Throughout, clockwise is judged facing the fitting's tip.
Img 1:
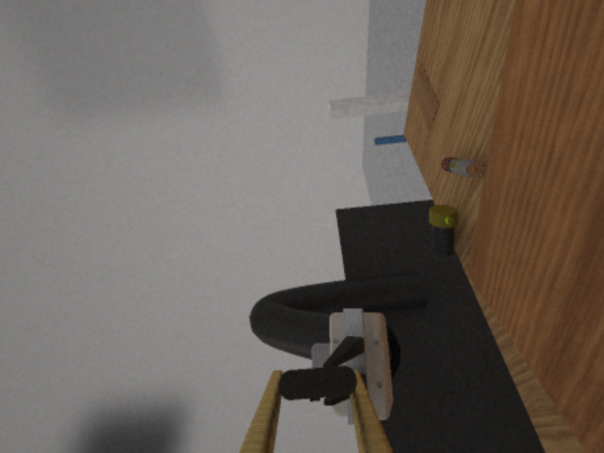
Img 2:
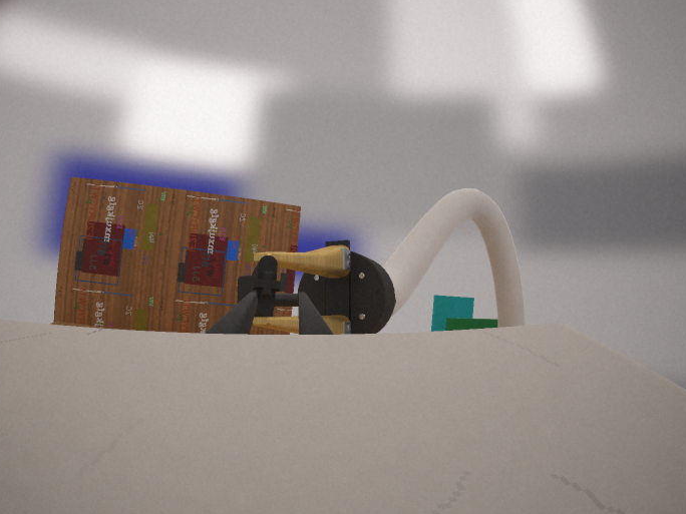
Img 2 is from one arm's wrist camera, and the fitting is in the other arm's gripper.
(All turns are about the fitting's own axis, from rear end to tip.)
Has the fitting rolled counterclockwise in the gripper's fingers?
No

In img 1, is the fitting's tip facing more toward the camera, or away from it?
Away
